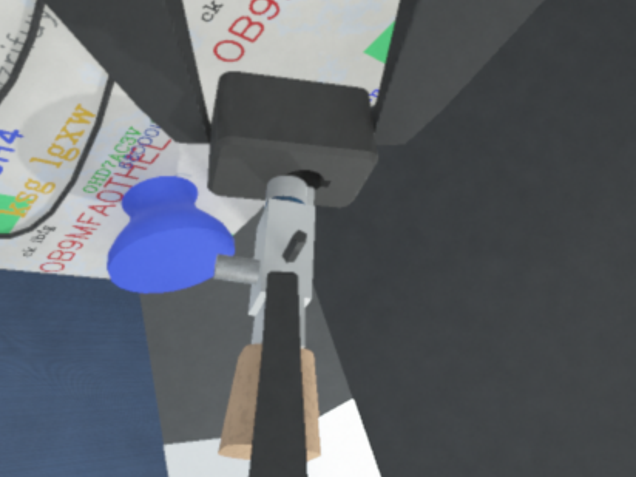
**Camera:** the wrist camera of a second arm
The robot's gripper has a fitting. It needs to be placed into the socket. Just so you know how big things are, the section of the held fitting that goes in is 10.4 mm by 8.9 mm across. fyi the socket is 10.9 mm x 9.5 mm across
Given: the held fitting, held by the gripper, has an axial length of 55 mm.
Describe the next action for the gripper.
Tilt the fitting's back end 5.0 degrees right, pivoting on its tip. Shift the fitting 3.5 mm right and 0.9 mm towards the camera. Then push it straight in.
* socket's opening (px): (302, 181)
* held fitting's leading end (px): (287, 186)
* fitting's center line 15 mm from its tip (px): (282, 247)
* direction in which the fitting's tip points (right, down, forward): [0.07, -0.85, 0.53]
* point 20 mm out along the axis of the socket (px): (306, 264)
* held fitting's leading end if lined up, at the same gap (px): (303, 183)
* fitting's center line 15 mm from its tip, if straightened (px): (289, 247)
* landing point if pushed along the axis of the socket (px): (287, 184)
